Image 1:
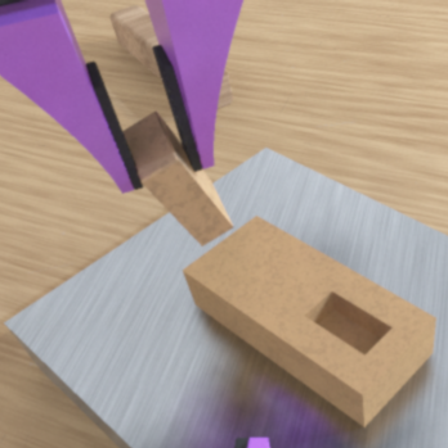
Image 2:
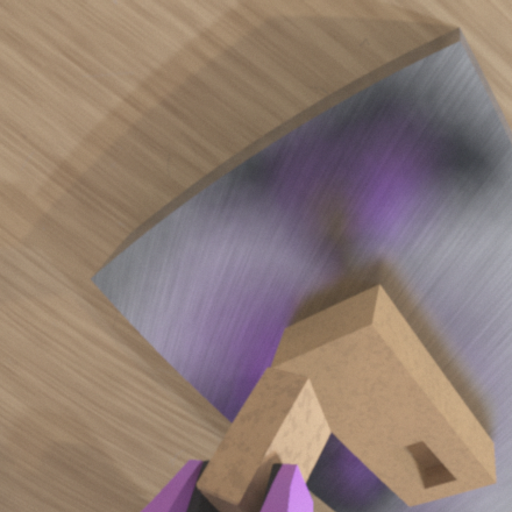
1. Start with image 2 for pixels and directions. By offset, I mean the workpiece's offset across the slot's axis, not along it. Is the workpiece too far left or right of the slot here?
left

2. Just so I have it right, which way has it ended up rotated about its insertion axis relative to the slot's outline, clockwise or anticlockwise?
Clockwise

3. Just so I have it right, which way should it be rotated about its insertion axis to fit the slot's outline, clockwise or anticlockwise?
Anticlockwise

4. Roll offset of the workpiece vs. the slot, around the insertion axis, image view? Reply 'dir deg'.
cw 25

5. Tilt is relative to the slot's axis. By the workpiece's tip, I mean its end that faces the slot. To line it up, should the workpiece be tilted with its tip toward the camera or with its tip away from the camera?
Tilt it 12° with its tip away from the camera.

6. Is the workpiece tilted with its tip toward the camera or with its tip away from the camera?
It's tilted 12° with its tip toward the camera.

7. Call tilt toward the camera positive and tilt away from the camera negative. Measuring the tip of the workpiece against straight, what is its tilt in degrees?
+12°

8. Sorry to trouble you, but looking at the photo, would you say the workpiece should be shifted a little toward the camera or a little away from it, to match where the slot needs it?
away

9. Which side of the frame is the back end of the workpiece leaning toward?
Left

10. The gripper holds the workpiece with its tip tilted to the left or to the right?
The tip is tilted to the right.

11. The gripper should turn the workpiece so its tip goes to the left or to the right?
So the tip goes to the left.
